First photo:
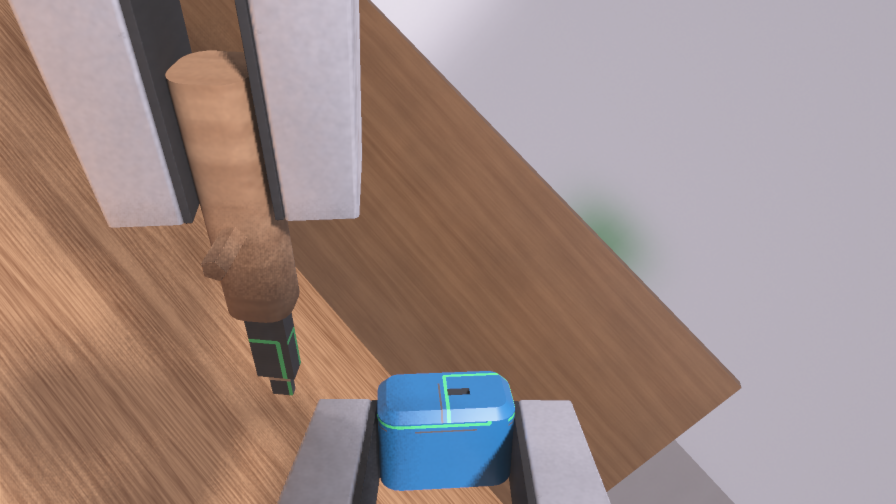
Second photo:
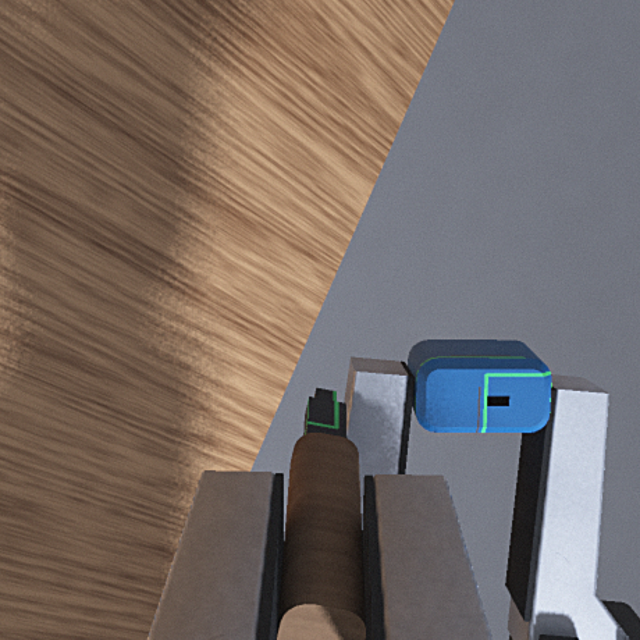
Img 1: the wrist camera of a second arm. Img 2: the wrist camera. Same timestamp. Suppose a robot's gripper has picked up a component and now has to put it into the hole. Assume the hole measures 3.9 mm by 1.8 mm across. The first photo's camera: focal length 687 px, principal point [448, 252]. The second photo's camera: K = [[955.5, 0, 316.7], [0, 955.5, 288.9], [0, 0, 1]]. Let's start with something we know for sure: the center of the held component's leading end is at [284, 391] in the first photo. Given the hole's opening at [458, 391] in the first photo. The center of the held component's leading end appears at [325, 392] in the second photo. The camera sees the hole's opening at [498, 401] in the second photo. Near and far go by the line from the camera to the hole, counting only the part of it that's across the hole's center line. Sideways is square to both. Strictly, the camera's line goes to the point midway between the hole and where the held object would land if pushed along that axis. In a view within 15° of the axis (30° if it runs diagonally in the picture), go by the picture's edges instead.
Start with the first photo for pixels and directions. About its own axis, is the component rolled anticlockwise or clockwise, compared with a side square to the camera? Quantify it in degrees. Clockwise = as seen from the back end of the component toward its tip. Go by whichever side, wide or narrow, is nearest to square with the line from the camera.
clockwise, 26°

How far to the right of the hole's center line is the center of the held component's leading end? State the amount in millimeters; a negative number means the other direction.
-29.6

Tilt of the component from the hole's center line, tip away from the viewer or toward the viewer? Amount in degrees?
away, 13°

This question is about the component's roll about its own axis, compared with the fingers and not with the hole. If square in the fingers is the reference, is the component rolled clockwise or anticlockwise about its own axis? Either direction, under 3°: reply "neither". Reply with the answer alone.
clockwise

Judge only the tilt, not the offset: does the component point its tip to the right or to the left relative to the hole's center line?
right

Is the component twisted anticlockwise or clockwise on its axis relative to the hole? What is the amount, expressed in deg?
clockwise, 11°
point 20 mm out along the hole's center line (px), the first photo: [461, 290]
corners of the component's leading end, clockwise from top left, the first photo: [275, 387], [295, 389], [293, 395], [272, 393]
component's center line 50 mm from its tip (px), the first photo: [227, 130]
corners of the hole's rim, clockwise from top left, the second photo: [487, 396], [509, 396], [509, 406], [486, 406]
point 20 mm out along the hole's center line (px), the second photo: [524, 438]
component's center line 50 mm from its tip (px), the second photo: [321, 589]
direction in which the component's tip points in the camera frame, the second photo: [0.02, -0.38, 0.92]
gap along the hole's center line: 0.4 mm
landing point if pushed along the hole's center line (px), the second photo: [325, 392]
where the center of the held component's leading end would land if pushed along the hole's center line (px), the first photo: [284, 393]
